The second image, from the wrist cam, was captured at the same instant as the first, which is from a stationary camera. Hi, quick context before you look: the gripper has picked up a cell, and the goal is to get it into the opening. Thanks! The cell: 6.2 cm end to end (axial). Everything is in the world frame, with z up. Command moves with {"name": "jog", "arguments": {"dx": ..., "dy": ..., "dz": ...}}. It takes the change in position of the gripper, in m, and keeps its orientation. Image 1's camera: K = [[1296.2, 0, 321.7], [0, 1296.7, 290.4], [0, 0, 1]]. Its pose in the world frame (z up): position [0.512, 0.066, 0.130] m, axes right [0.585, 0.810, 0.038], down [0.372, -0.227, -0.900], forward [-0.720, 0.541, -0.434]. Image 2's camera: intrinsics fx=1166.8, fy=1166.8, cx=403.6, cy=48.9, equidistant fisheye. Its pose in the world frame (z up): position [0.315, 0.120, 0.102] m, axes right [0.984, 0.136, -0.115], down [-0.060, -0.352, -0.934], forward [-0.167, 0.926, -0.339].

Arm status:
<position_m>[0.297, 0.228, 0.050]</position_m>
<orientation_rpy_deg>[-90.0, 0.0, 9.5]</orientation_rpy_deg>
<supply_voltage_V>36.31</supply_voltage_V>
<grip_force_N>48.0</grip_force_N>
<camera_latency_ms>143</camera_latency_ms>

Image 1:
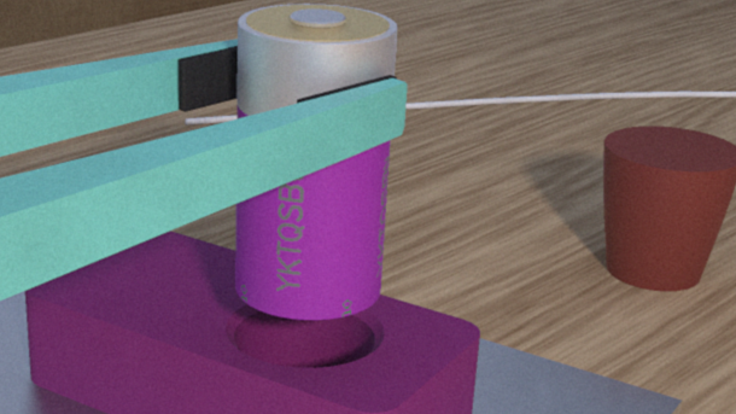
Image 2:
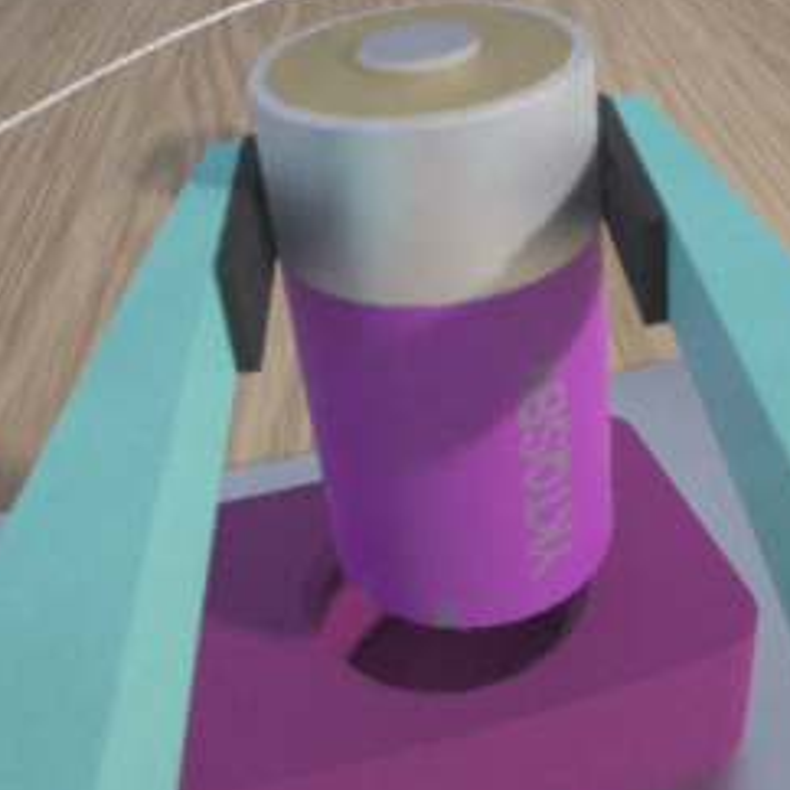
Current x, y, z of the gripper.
[0.297, 0.228, 0.050]
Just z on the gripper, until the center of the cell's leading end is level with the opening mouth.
{"name": "jog", "arguments": {"dx": 0.000, "dy": 0.000, "dz": -0.014}}
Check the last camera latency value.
143 ms
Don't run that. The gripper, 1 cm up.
{"name": "jog", "arguments": {"dx": 0.000, "dy": 0.000, "dz": 0.010}}
